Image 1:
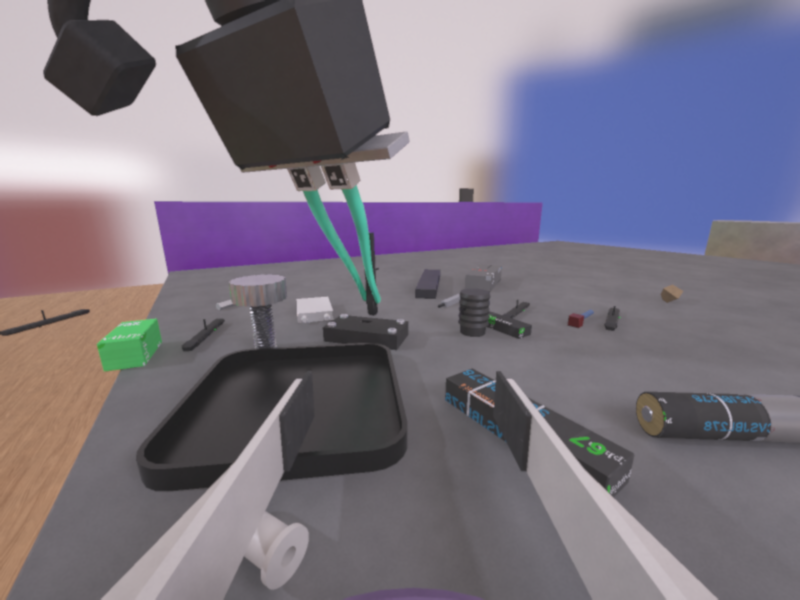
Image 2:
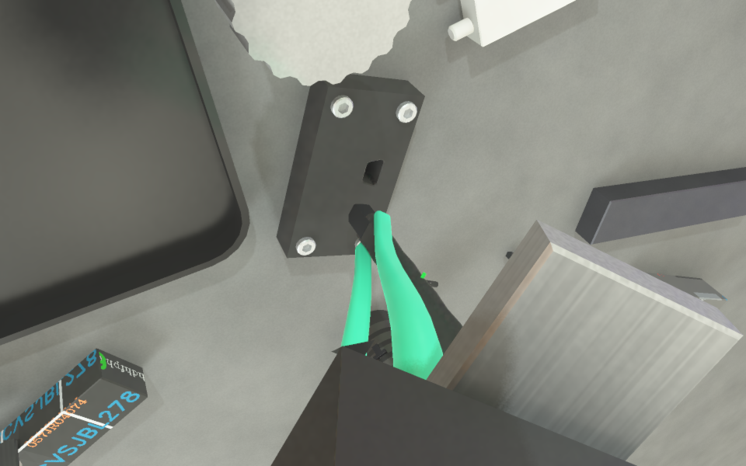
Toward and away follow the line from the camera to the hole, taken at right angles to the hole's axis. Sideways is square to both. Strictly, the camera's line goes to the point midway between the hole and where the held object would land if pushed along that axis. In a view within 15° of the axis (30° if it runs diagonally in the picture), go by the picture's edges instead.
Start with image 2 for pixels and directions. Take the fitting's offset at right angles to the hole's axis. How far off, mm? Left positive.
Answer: 12.1 mm
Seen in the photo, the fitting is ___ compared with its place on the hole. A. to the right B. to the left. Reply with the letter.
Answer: B
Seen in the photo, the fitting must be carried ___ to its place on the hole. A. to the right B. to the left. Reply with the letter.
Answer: A
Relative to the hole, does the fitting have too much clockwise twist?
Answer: Yes.
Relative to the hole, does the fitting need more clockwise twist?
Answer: No.
